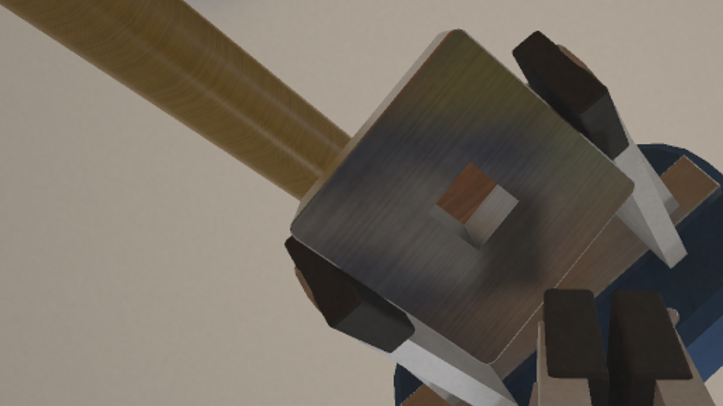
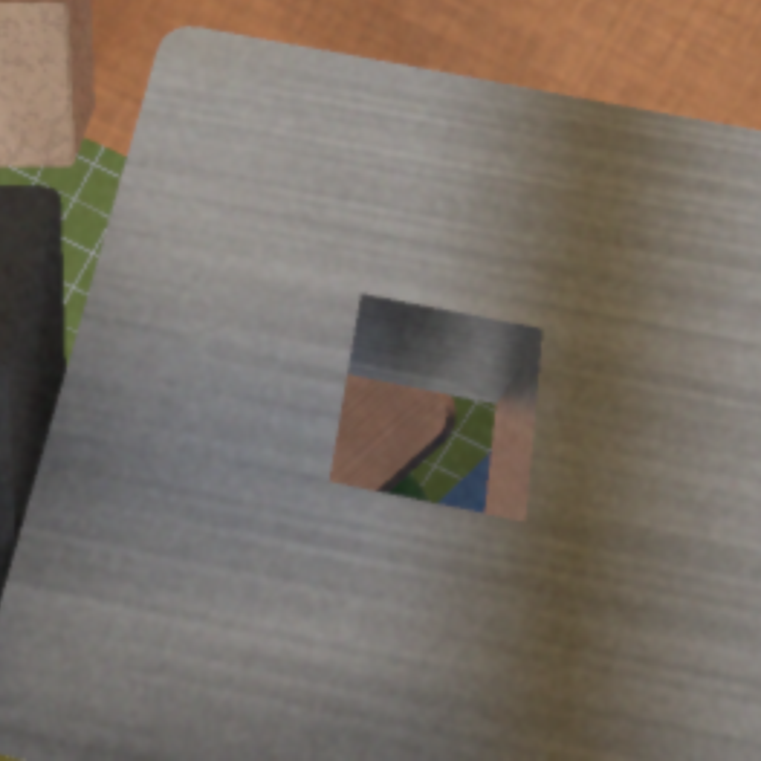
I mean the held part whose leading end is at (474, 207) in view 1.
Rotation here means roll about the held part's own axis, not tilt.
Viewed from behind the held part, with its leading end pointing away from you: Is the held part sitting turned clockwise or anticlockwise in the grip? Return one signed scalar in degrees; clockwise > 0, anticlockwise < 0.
10
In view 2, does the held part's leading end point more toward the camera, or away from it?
Away
